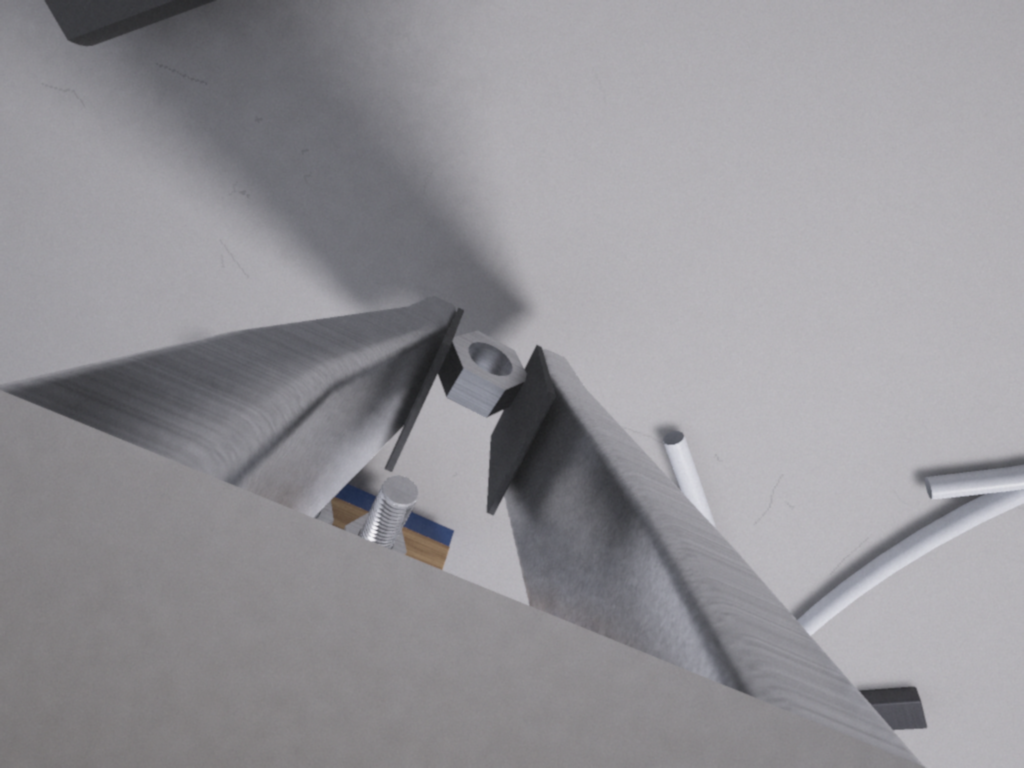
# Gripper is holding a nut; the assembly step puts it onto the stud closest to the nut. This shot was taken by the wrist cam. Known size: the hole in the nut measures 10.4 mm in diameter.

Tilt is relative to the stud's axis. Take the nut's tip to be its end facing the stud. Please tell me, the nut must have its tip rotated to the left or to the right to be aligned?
To the right.

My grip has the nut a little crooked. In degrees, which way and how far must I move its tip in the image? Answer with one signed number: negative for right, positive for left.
-3°

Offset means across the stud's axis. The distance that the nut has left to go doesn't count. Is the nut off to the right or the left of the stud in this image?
The right

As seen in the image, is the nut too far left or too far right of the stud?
Too far right

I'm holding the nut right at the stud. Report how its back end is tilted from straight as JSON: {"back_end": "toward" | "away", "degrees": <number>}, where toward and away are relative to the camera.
{"back_end": "away", "degrees": 4}

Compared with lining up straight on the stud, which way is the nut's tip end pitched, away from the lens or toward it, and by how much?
Toward the lens, 4°

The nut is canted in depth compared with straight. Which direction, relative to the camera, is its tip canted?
Toward the camera

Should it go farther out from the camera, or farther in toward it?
Farther out from the camera, 2.0 mm.
